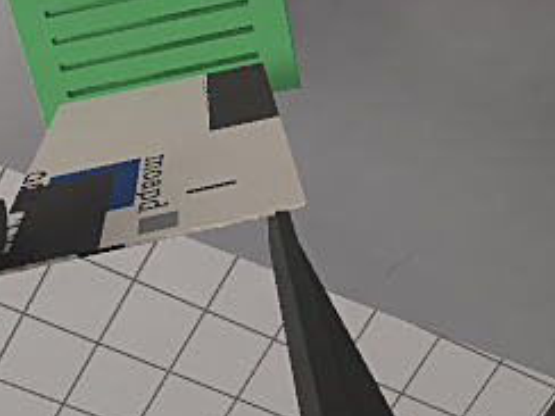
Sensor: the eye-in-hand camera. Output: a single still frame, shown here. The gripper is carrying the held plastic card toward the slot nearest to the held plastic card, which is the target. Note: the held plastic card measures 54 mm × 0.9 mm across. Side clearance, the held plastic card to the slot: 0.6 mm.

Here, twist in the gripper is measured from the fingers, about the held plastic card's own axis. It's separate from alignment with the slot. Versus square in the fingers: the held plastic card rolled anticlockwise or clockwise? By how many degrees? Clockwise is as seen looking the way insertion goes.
12 deg anticlockwise
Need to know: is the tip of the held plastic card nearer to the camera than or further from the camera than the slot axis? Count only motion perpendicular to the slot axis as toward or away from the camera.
nearer
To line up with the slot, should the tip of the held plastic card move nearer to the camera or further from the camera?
further
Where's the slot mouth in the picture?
(163, 74)
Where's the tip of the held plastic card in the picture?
(162, 84)
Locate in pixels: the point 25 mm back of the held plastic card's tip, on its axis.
(159, 116)
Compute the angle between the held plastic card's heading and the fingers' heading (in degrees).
0
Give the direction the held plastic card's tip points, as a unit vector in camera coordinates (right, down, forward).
[-0.12, -0.28, 0.95]
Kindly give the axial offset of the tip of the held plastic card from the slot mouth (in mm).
17.4
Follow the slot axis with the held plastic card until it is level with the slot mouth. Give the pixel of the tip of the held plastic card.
(164, 66)
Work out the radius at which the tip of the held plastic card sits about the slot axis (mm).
2.5
